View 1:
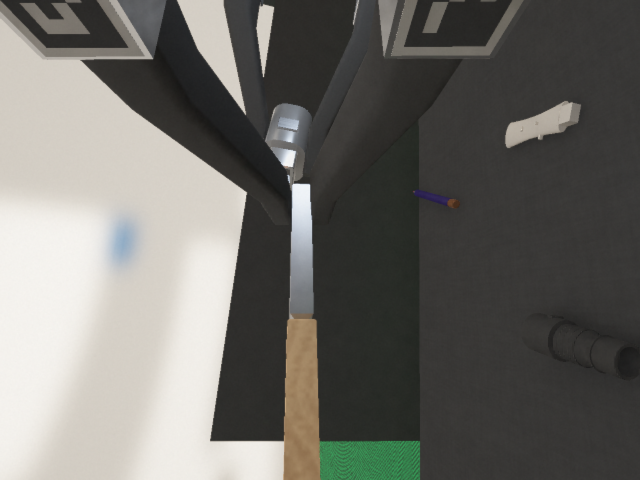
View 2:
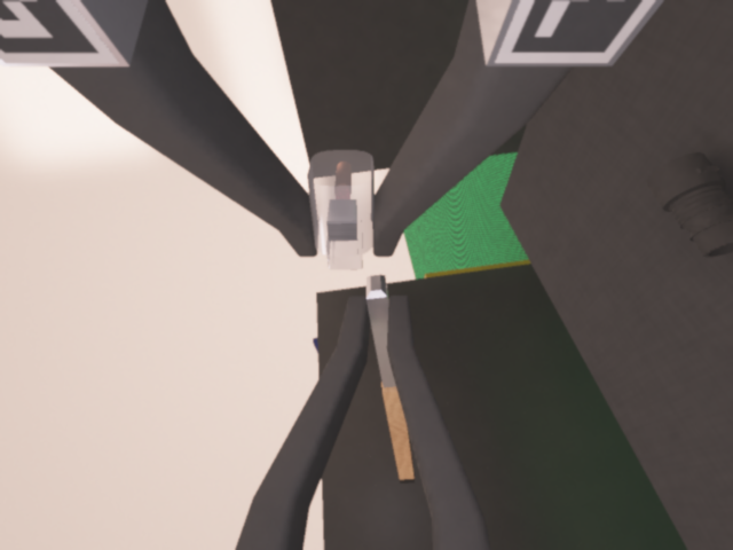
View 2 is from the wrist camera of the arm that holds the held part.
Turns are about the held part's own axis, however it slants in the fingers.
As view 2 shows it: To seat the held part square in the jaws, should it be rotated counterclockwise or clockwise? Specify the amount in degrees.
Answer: clockwise, 1°
